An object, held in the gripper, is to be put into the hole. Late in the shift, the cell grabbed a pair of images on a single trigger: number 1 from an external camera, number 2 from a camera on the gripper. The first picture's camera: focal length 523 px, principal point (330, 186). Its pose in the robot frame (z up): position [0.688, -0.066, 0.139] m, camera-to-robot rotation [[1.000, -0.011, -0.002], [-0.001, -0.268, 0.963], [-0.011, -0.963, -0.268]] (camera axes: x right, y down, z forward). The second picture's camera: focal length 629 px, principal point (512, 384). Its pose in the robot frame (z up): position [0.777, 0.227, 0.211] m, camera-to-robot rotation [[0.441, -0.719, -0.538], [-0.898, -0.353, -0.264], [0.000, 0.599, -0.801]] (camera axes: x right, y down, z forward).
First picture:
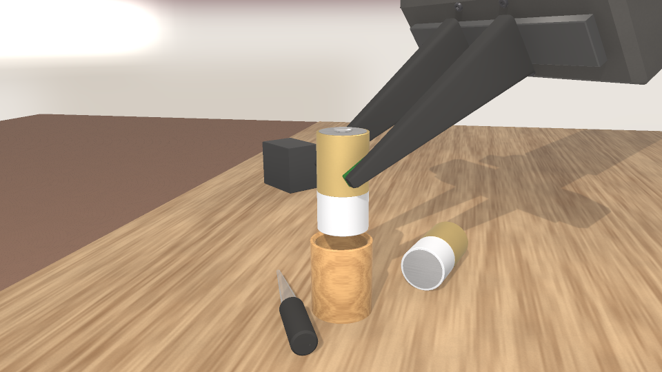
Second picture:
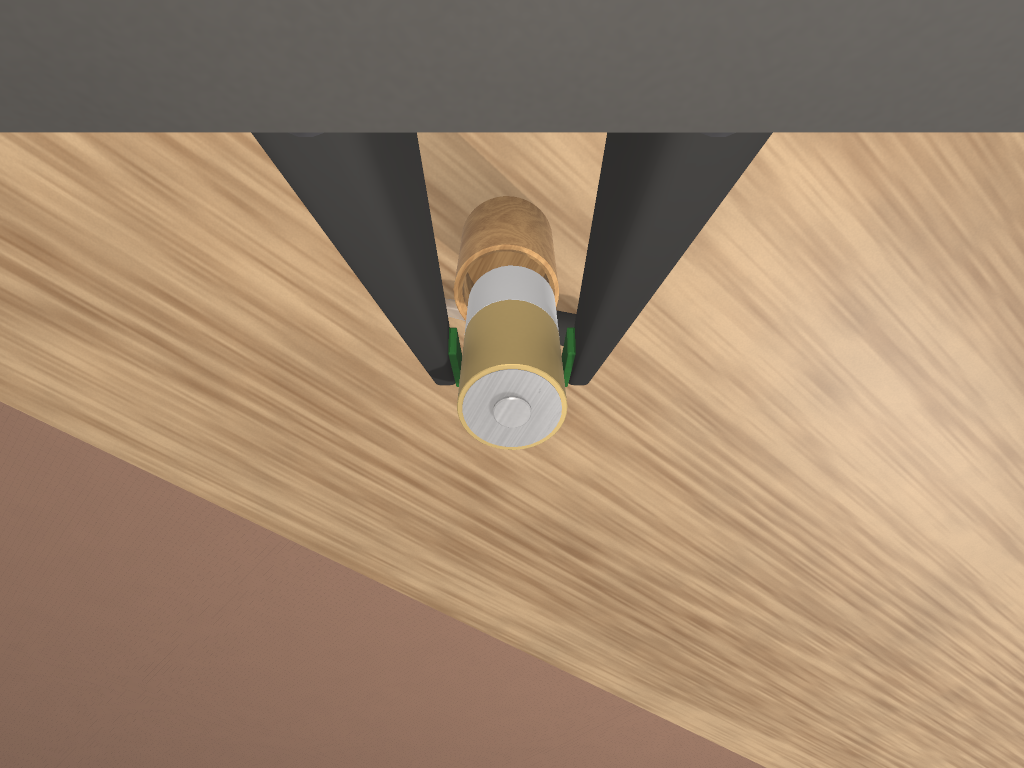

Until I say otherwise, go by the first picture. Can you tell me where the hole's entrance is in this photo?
(341, 238)
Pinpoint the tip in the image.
(342, 227)
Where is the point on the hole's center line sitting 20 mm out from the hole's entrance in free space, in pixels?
(341, 201)
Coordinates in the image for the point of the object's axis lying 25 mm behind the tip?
(342, 180)
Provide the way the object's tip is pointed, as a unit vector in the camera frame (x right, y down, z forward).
[0.01, 0.96, 0.27]
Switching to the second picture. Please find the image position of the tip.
(511, 304)
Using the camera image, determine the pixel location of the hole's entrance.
(506, 294)
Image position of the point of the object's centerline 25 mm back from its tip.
(511, 351)
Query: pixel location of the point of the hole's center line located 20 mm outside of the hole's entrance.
(505, 328)
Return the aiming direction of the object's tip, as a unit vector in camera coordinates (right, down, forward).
[0.00, -0.60, 0.80]
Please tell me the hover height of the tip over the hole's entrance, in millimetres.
6.6
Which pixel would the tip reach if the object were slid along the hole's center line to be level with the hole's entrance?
(511, 294)
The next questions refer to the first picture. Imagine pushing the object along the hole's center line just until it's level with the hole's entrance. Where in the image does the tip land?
(343, 239)
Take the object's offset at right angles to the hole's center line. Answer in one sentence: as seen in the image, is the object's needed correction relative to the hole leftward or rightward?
Its needed correction is leftward.
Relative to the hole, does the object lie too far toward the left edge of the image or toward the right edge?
It lies too far toward the right edge.
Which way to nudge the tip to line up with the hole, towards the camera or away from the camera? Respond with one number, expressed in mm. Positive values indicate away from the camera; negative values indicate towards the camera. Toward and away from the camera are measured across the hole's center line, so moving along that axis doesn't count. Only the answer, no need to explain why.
1.4
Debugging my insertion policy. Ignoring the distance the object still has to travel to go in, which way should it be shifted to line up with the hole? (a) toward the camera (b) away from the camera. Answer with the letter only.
b
